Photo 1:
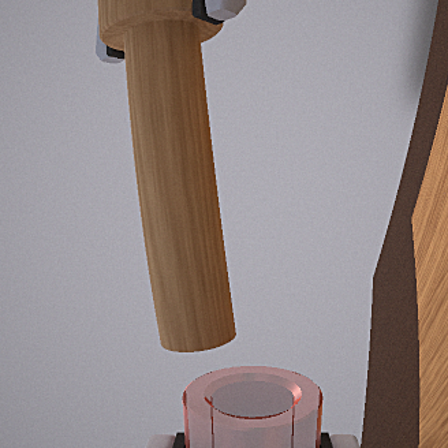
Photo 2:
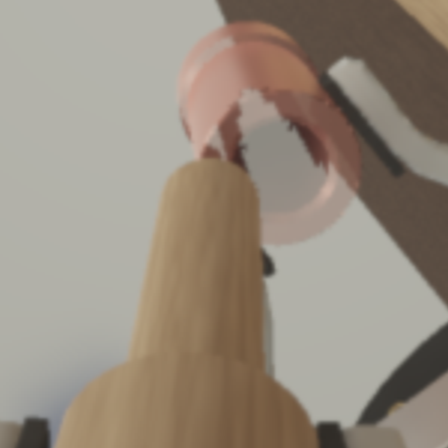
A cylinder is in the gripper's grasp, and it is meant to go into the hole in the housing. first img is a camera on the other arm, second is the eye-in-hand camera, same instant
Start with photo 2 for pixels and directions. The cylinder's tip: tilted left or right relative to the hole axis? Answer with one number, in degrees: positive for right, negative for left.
+6
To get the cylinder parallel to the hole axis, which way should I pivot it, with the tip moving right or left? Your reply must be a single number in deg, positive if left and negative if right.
+6
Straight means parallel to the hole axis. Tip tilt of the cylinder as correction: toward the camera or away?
As correction, the tip should be tilted 2° away from the camera.
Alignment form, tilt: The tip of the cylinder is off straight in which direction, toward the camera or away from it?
The tip is off straight by 2° toward the camera.
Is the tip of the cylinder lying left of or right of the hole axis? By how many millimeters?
11.8 mm left
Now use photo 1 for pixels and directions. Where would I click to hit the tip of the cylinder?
(198, 338)
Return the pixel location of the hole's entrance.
(252, 392)
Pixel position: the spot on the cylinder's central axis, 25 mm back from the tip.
(179, 209)
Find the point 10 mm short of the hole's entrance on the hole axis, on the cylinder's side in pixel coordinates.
(252, 343)
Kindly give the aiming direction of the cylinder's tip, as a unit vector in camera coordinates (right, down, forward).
[0.12, 0.99, 0.03]
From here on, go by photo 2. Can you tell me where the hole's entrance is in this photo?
(281, 170)
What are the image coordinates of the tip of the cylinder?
(209, 203)
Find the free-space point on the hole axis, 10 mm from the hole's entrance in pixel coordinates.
(290, 191)
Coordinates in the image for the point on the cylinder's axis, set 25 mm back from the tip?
(203, 285)
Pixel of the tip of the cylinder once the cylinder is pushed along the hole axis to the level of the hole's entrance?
(206, 184)
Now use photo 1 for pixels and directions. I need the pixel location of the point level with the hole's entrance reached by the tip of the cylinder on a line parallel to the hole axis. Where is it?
(199, 378)
